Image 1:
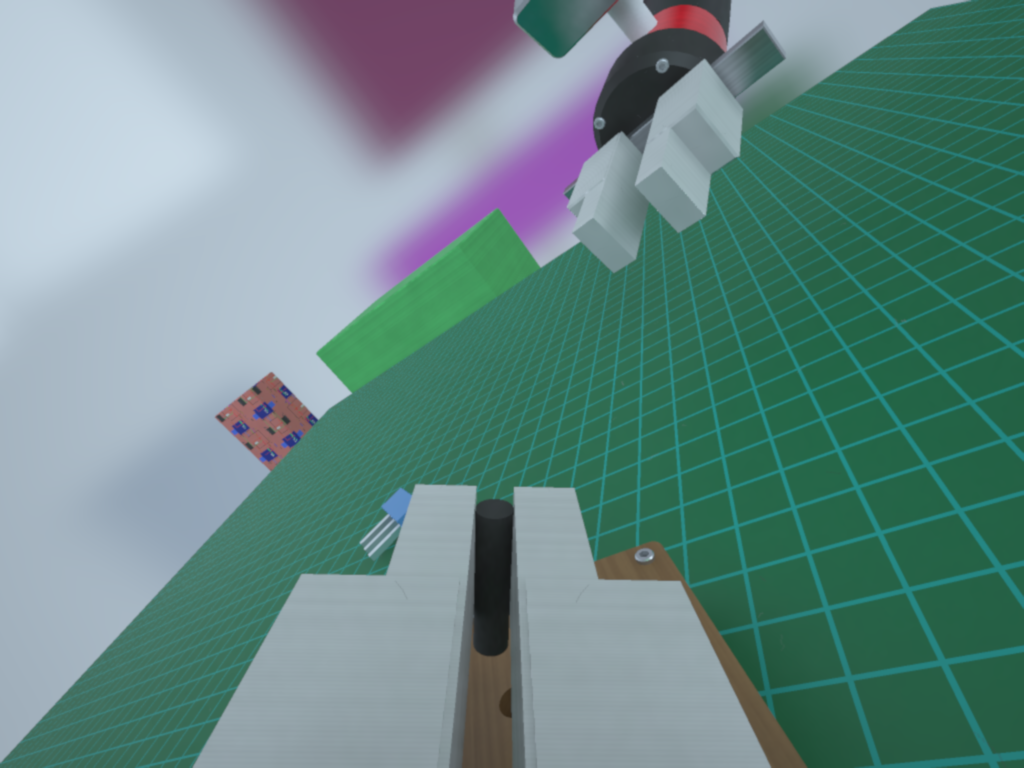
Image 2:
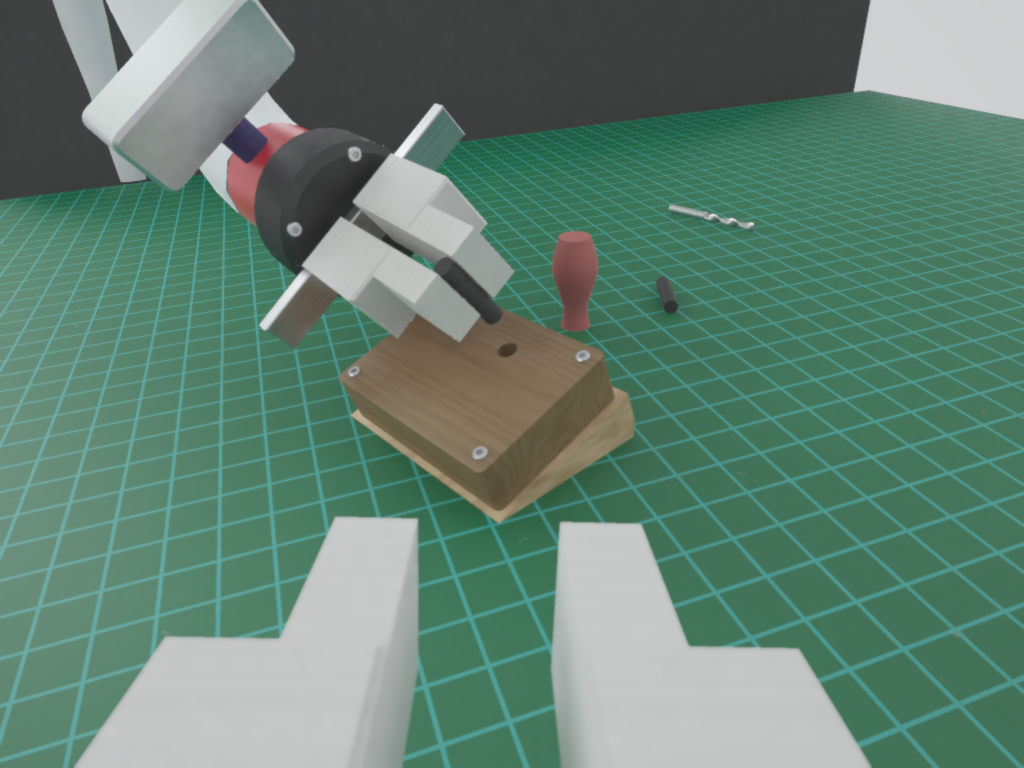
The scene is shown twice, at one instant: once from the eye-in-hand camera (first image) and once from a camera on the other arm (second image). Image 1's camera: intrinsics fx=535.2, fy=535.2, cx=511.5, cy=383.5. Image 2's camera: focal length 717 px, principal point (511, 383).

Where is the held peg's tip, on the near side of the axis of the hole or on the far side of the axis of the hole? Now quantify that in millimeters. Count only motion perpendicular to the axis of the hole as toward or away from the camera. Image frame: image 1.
0.0 mm

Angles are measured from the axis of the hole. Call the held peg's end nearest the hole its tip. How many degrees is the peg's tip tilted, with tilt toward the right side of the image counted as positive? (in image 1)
-20°

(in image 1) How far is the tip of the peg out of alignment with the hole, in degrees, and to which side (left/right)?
20 degrees, left
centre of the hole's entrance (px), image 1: (516, 701)
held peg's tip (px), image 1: (490, 642)
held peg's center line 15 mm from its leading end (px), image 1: (492, 577)
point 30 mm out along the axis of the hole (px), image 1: (465, 585)
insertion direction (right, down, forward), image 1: [0.31, 0.90, 0.31]
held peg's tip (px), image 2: (494, 315)
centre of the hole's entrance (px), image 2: (507, 350)
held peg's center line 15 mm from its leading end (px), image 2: (469, 291)
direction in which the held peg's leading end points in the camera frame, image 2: [0.51, 0.44, 0.74]
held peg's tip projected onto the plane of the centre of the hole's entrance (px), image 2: (507, 350)
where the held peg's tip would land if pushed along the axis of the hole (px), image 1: (516, 700)
